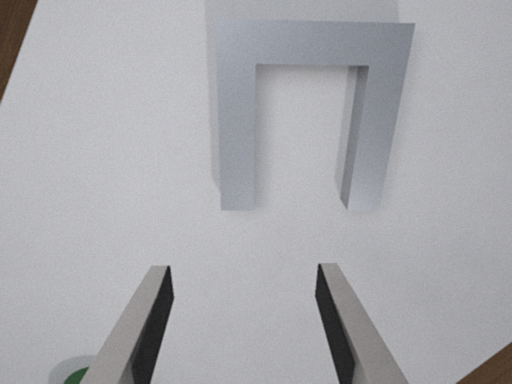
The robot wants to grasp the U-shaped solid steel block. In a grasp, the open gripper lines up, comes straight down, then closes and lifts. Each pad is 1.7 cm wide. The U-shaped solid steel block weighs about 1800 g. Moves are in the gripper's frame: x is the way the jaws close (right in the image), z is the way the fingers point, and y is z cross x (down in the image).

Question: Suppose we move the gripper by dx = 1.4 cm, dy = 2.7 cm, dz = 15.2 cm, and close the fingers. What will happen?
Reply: A finger hits the U-shaped solid steel block on the way in.
